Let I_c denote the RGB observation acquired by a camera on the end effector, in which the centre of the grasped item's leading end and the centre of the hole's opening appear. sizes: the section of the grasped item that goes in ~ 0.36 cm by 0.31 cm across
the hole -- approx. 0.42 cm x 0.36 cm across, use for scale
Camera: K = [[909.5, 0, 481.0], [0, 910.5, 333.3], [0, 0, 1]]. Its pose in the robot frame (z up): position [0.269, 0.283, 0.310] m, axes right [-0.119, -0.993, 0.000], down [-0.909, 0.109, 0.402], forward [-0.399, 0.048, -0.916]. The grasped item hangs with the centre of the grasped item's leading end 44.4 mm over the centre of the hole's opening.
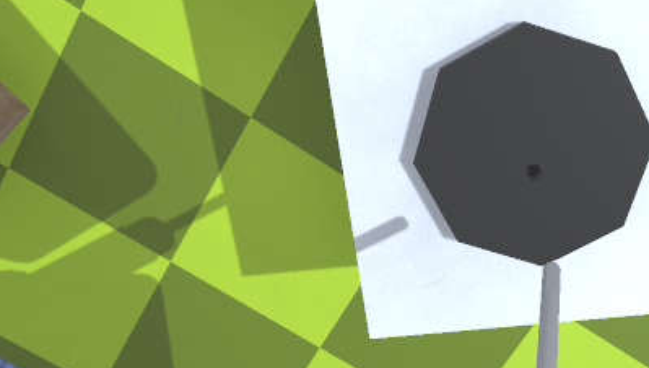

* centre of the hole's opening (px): [533, 172]
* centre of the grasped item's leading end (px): [551, 268]
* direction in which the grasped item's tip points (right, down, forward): [0.09, -0.63, 0.77]
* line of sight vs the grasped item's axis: 35 deg
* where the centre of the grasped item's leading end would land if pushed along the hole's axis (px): [538, 207]

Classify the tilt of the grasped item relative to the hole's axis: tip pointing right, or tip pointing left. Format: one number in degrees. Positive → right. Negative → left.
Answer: +8

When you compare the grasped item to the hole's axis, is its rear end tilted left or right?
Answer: left

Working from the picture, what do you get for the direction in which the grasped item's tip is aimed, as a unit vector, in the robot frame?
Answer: [0.25, -0.12, -0.96]

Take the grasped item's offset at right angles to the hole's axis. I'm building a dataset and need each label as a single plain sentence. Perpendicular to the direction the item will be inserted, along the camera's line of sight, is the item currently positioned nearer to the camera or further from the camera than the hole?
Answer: It is positioned further from the camera.

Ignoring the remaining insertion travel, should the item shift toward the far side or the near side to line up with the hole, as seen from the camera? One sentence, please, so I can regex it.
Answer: It should shift toward the near side.

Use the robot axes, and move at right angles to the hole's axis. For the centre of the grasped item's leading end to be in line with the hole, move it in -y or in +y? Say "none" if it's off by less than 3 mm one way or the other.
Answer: none

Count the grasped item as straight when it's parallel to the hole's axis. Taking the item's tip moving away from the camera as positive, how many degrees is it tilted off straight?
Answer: -14°

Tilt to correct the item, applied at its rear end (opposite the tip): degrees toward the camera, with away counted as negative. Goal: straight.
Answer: 14°

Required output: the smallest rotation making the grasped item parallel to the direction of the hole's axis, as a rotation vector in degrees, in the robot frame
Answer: [7, 15, 0]
